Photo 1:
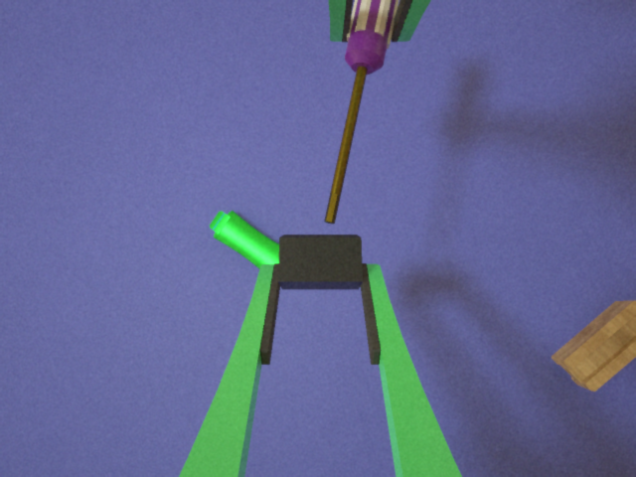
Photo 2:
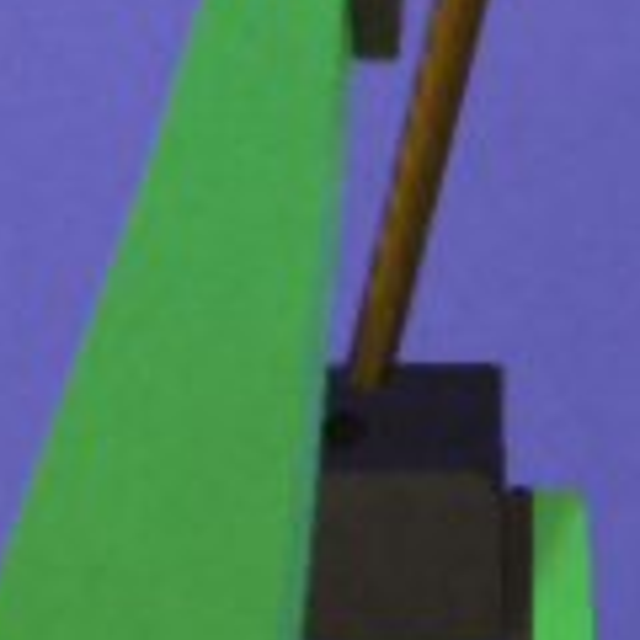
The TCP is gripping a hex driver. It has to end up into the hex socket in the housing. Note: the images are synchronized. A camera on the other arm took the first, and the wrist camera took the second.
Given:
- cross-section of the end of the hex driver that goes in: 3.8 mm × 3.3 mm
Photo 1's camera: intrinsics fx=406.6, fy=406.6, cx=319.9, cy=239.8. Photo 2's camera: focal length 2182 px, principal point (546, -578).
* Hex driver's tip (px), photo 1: (329, 223)
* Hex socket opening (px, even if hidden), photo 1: (323, 238)
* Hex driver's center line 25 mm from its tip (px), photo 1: (344, 153)
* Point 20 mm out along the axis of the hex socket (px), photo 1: (322, 184)
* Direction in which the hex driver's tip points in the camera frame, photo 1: [-0.21, 0.97, -0.10]
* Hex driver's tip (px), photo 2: (368, 372)
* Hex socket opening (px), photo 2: (342, 429)
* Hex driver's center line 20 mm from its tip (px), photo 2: (412, 193)
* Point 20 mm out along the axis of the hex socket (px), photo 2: (332, 213)
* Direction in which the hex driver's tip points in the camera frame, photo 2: [-0.20, 0.86, 0.47]
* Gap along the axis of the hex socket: 0.0055 m
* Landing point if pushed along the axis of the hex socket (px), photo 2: (370, 430)
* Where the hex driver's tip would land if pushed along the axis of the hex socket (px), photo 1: (329, 238)

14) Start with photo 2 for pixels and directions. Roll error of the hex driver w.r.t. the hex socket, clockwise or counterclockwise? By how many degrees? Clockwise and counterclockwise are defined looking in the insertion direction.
Can't tell exactly from this view: probably between 4° clockwise and 31° counterclockwise. I'd look again from closer, or from another side.

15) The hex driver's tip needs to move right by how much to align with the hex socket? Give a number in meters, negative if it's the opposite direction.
-0.0022

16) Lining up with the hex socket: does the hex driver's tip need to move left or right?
Left

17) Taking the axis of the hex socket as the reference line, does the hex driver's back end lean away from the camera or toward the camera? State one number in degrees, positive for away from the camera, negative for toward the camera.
-12

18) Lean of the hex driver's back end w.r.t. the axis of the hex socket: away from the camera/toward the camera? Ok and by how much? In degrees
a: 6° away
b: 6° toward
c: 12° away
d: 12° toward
d

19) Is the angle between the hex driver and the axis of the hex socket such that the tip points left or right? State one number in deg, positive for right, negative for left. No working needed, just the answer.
-11

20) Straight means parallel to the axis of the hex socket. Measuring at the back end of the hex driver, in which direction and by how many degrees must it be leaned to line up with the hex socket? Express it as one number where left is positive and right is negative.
+11°
